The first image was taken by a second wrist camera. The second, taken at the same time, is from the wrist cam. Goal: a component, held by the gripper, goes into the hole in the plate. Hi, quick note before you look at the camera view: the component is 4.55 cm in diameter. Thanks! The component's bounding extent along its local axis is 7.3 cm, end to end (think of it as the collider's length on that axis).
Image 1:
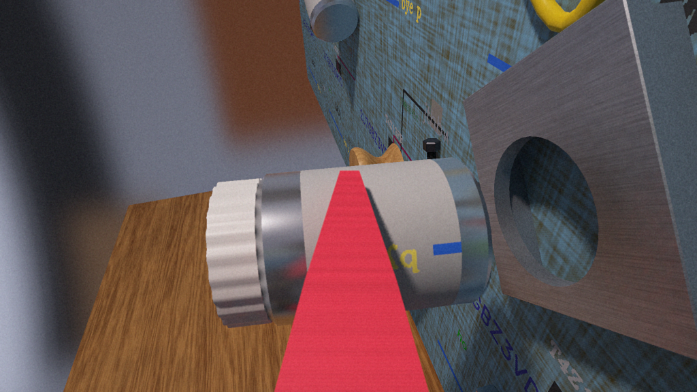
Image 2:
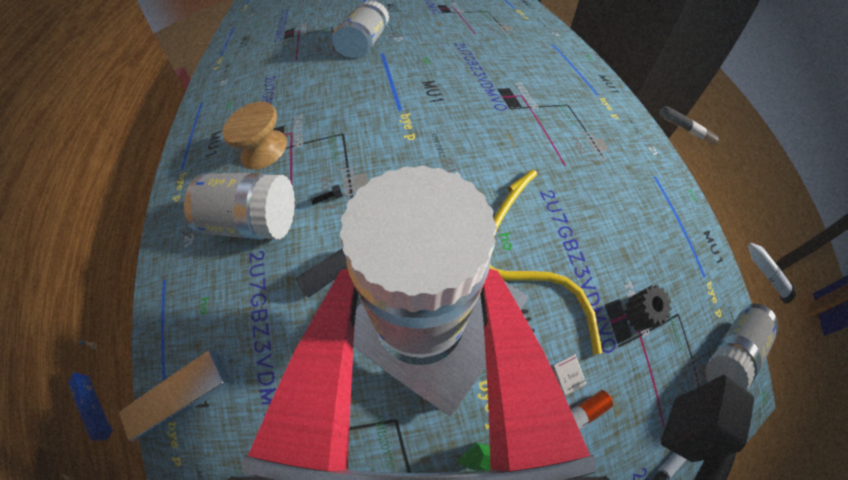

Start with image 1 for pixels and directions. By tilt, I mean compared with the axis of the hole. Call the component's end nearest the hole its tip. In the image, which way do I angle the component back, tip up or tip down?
Tip up
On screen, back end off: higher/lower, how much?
Higher, 6°
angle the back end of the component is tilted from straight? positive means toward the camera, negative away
-4°
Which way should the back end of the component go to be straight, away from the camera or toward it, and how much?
Toward the camera, 4 degrees.
